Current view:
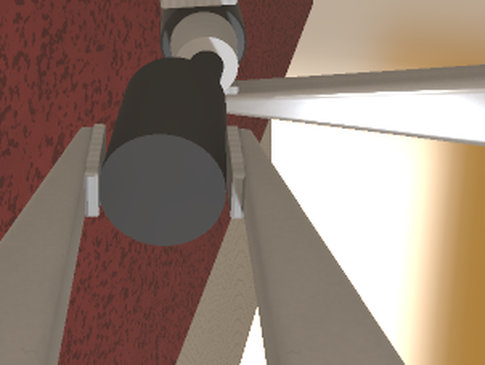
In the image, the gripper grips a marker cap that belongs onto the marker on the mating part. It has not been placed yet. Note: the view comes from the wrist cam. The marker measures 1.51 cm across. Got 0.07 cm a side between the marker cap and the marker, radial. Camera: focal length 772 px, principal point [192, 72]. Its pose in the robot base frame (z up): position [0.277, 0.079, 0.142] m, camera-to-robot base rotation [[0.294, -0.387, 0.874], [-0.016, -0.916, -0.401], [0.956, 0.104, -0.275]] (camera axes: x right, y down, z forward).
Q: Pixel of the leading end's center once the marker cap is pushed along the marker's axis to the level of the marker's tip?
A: [174, 98]

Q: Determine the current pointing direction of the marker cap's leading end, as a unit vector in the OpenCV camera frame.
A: [0.04, -0.38, 0.93]

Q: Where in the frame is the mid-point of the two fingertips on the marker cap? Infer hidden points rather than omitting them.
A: [165, 144]

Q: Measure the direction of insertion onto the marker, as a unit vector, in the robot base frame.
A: [0.95, 0.00, -0.32]

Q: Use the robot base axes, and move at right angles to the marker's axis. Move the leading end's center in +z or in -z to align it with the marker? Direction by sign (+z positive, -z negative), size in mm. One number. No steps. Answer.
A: +6.3

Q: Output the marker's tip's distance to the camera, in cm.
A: 15.4 cm

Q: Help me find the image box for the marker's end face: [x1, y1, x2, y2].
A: [196, 74, 219, 95]

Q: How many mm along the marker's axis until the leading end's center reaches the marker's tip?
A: 2.7 mm

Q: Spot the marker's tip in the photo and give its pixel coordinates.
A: [207, 84]

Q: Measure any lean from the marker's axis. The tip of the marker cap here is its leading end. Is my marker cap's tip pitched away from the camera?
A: Yes.

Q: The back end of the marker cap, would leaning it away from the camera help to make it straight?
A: Yes

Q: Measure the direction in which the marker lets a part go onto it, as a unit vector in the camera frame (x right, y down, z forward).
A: [-0.02, -0.40, 0.92]

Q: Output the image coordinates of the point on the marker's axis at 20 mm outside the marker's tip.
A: [212, 132]

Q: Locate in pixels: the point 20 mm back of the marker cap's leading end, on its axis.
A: [167, 151]

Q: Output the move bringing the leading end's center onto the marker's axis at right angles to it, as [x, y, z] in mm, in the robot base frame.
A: [2.1, 2.8, 6.3]

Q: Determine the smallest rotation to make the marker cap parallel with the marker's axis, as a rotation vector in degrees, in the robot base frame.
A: [1, 4, 2]

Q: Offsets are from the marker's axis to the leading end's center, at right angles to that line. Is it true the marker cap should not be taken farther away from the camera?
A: Yes

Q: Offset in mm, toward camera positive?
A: -2.6 mm

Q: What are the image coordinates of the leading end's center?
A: [174, 104]

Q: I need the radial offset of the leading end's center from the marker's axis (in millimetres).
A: 7.2
